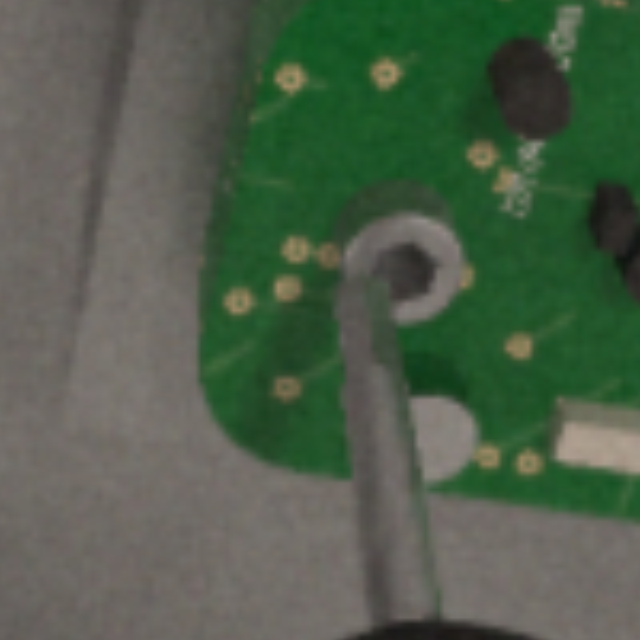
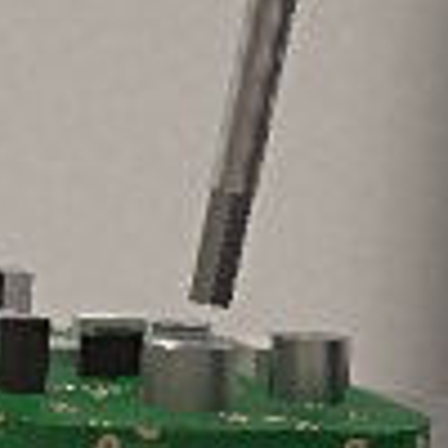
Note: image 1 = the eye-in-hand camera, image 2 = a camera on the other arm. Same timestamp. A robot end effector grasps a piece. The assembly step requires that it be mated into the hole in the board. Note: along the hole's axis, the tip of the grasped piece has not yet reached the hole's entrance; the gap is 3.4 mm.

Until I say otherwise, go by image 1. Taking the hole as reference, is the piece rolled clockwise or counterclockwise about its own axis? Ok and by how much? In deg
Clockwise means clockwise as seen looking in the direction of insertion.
Unclear from this view: somewhere between 9° counterclockwise and 37° counterclockwise. I'd look again from closer, or from another side.
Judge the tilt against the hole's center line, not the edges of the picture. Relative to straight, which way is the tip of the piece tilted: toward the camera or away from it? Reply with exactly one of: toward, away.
toward
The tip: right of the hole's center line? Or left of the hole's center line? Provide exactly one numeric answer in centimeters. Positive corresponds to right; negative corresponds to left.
-0.31
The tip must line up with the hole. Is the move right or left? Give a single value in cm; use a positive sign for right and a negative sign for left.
0.31
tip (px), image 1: (362, 294)
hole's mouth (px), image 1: (403, 273)
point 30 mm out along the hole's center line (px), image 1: (458, 535)
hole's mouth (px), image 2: (191, 338)
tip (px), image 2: (208, 305)
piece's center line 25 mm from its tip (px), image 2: (267, 21)
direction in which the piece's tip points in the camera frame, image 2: [-0.18, 0.97, 0.14]
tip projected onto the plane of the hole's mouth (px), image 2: (205, 343)
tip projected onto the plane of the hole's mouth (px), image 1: (358, 270)
